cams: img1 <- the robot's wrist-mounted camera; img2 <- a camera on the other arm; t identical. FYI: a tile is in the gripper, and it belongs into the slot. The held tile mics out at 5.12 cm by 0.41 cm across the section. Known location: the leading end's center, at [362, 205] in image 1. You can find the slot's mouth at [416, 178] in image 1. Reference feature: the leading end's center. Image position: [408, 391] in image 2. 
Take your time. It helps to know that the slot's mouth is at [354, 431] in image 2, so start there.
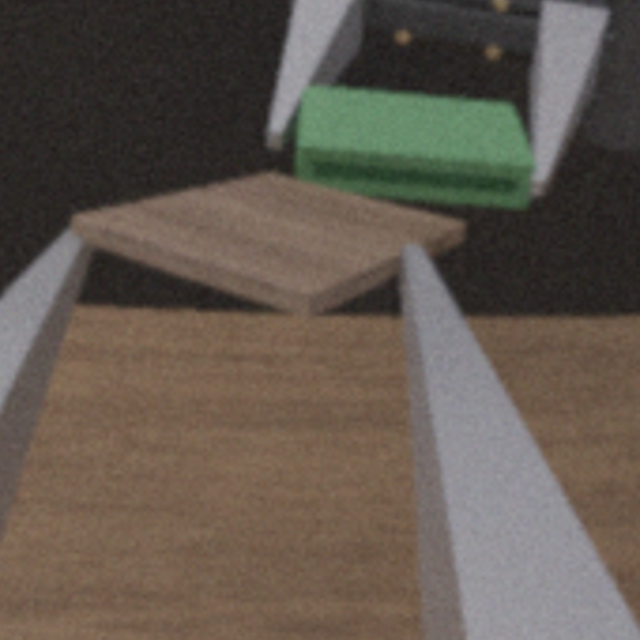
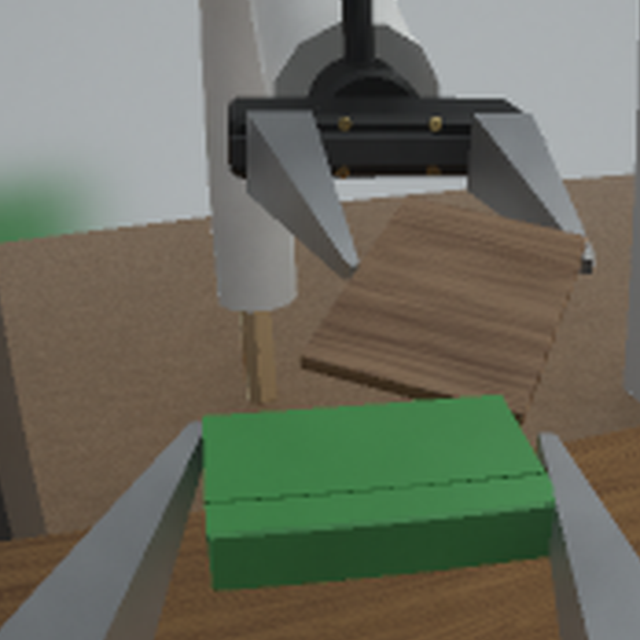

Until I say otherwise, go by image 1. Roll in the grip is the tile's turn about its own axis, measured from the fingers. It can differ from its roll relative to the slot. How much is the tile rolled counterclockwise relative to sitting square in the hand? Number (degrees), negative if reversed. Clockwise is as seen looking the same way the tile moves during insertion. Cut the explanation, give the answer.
-5
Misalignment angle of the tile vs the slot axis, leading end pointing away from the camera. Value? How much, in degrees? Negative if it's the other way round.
23
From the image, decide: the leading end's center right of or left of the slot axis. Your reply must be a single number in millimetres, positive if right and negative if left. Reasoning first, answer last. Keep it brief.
Leading end at [362, 205], slot at [416, 178]
Gap along the axis ≈ 15.6 mm
Pushed straight in, it lands at [360, 174]
Its miss has a component of 55.6 px left
Scale that way ≈ 4.05 px/mm
Offset = 55.6 / 4.05 = 13.7 mm
Answer: -13.7
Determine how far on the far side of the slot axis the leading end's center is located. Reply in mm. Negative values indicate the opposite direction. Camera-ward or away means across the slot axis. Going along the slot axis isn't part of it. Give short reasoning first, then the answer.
Image 1: leading end at [362, 205], slot at [416, 178]
Image 2: leading end at [408, 391], slot at [354, 431]
Let g be the gap along the axis, d the offset away from image 1's camera, and s the offset to the right in image 1
s ≈ -13.7 mm
In image 1 it looks 4.1 mm out along the axis: 0.47 g + 0.88 d + 0.05 s = 4.1
In image 2 it looks 5.2 mm out along the axis: 0.53 g - 0.75 d + 0.38 s = 5.2
Solving: g = 15.6 mm, d = -2.9 mm
Answer: -2.9
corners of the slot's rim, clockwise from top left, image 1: [313, 160], [519, 178], [515, 194], [311, 176]
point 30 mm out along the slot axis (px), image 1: [427, 240]
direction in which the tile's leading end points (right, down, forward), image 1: [0.52, -0.06, 0.85]
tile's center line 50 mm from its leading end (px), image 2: [473, 263]
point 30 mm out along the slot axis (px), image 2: [335, 363]
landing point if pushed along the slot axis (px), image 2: [423, 428]
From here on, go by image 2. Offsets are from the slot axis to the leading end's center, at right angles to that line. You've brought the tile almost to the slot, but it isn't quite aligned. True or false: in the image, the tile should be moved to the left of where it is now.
True
